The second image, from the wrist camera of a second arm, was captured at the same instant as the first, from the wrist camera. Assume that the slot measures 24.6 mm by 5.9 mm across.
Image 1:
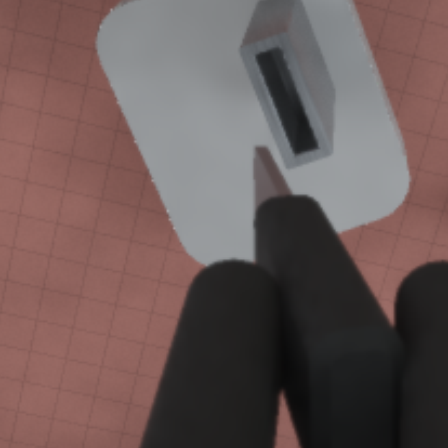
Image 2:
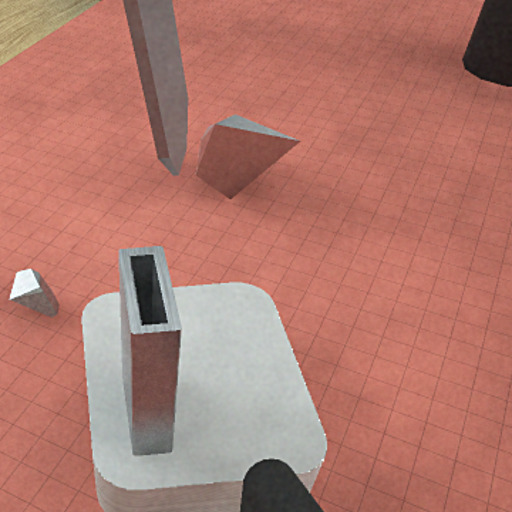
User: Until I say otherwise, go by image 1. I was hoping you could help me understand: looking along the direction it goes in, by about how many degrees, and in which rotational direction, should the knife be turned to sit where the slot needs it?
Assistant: 20° counterclockwise

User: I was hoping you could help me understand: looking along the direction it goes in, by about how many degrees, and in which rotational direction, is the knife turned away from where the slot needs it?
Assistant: 20° clockwise

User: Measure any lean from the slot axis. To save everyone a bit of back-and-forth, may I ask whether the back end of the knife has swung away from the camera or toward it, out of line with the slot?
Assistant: Toward

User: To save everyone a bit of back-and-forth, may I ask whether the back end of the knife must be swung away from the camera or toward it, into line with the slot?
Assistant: Away

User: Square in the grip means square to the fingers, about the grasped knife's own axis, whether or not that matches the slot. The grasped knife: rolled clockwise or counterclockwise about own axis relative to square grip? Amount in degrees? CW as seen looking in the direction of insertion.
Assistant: counterclockwise, 1°

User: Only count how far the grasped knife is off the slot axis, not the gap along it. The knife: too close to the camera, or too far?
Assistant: Too far

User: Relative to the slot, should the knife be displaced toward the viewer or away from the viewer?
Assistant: Toward the viewer

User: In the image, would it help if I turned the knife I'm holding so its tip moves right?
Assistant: Yes

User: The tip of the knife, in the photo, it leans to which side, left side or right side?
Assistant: left
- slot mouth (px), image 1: (286, 102)
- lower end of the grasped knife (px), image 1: (256, 187)
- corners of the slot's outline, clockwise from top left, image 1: (254, 55), (279, 47), (318, 147), (293, 155)
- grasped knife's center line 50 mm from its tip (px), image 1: (297, 279)
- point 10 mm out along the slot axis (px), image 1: (284, 116)
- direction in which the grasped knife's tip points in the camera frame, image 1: [-0.26, -0.21, 0.94]
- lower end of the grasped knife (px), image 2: (180, 161)
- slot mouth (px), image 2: (148, 286)
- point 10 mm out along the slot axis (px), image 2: (148, 252)
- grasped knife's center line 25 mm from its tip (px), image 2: (157, 39)
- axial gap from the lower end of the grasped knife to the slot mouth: 27.5 mm
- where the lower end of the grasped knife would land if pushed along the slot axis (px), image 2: (174, 264)
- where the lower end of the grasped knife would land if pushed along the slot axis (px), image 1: (266, 141)
